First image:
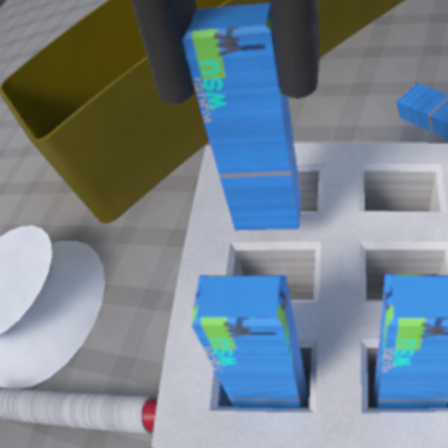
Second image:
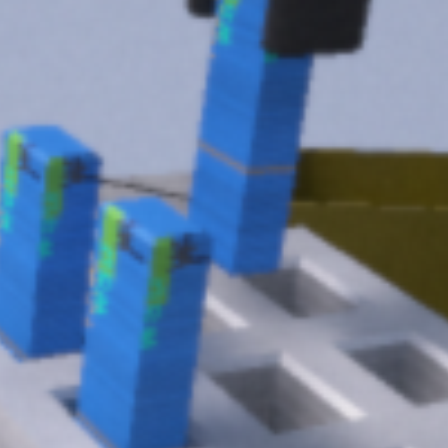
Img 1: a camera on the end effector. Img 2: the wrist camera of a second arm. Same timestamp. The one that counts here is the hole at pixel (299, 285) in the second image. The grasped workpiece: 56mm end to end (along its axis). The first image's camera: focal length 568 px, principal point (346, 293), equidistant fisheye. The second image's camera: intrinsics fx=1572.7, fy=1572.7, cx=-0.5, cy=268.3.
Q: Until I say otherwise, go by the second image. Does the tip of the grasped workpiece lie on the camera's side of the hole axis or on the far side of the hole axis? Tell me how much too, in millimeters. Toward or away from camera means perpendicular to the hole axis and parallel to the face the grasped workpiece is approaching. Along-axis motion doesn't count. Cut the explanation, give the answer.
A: Camera's side, 8.8 mm
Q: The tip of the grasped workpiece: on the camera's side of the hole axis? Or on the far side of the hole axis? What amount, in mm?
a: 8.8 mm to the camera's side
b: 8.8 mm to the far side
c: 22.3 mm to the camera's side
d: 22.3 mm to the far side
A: a
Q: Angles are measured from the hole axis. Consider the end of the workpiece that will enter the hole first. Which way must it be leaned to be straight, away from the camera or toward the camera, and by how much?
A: Away from the camera, 1.8°
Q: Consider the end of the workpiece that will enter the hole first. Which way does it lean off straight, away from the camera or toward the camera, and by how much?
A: Toward the camera, 1.8°
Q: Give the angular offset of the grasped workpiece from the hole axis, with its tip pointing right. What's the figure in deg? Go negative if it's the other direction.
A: -0.3
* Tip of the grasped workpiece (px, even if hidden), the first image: (269, 216)
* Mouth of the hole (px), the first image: (280, 187)
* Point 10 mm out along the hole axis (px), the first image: (276, 162)
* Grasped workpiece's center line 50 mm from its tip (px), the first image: (234, 44)
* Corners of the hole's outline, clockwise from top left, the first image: (246, 168), (318, 167), (317, 207), (240, 208)
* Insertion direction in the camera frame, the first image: [0.01, 0.52, 0.85]
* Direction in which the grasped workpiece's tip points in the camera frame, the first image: [0.03, 0.54, 0.84]
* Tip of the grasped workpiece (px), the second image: (230, 259)
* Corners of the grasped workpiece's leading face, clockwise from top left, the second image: (190, 247), (228, 243), (270, 272), (232, 276)
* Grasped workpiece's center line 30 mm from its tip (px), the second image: (254, 100)
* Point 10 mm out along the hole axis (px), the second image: (307, 236)
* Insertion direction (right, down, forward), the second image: [-0.07, 0.91, 0.41]
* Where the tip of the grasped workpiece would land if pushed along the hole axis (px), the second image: (225, 294)
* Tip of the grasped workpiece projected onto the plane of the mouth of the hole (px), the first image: (272, 233)
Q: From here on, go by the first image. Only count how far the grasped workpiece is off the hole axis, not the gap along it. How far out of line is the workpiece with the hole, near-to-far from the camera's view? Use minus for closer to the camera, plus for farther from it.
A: -15.2 mm
